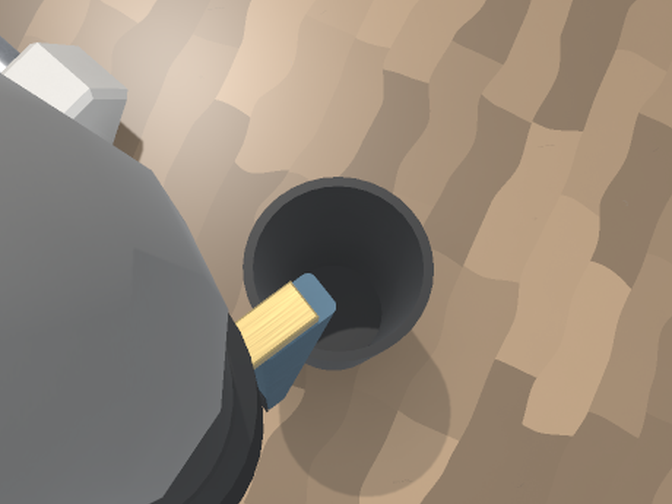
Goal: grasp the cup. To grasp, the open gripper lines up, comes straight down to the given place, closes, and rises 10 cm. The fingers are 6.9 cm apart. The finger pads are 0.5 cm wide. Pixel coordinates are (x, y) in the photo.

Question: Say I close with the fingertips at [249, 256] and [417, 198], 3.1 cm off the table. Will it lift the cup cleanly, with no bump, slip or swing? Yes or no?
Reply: No
